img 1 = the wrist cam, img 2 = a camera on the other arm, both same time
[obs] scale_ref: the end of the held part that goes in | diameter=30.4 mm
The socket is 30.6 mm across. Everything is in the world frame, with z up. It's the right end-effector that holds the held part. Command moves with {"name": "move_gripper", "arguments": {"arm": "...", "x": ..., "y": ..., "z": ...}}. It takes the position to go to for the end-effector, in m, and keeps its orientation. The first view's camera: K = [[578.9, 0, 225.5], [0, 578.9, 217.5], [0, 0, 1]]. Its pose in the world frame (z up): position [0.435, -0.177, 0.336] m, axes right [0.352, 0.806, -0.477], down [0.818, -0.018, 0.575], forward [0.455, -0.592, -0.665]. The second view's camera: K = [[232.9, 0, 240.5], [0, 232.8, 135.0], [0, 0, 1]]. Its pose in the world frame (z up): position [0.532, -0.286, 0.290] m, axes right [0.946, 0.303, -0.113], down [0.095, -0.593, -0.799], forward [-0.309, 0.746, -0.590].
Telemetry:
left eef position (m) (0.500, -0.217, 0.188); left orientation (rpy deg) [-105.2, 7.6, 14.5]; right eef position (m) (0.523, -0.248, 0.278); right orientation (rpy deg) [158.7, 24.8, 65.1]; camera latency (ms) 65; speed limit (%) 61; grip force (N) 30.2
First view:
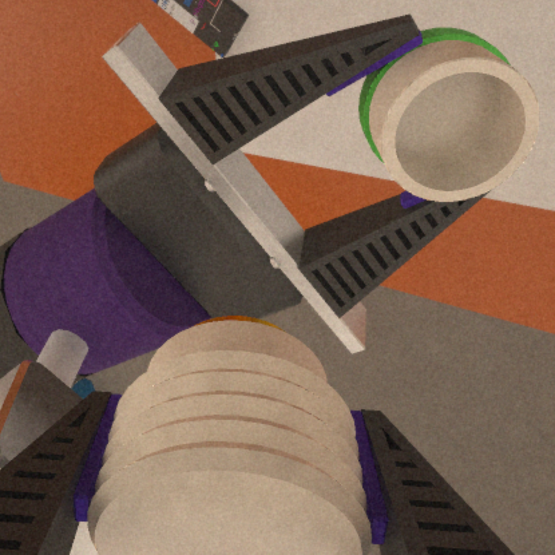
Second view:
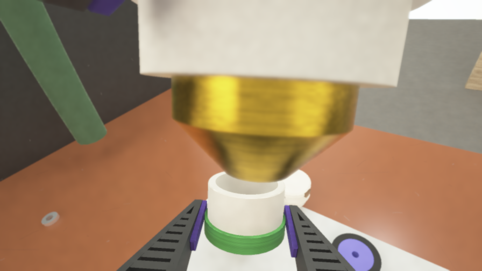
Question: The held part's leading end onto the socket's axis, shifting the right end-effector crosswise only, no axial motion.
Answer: {"name": "move_gripper", "arguments": {"arm": "right", "x": 0.503, "y": -0.192, "z": 0.248}}
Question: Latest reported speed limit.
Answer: 61%
